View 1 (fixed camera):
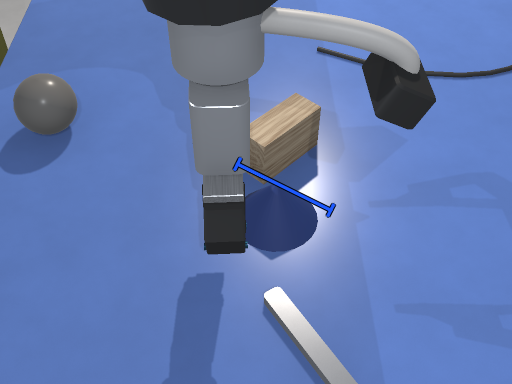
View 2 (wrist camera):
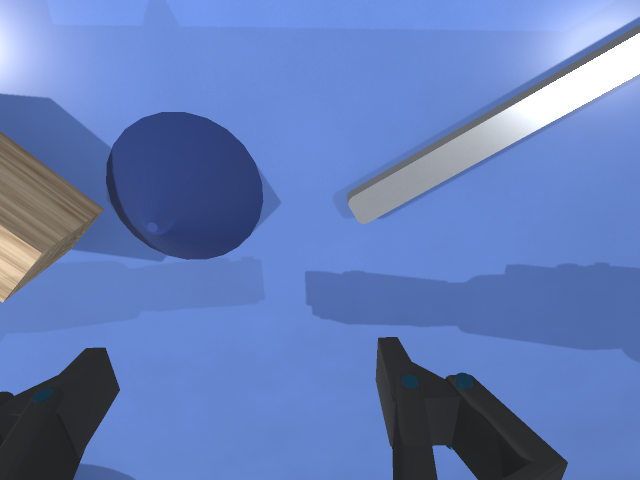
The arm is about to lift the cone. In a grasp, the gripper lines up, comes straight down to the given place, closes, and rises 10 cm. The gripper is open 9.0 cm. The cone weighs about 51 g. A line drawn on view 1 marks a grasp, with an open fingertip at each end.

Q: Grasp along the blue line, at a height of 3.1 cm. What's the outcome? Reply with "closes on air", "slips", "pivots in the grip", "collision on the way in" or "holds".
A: slips

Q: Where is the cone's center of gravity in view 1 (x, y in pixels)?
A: [275, 209]
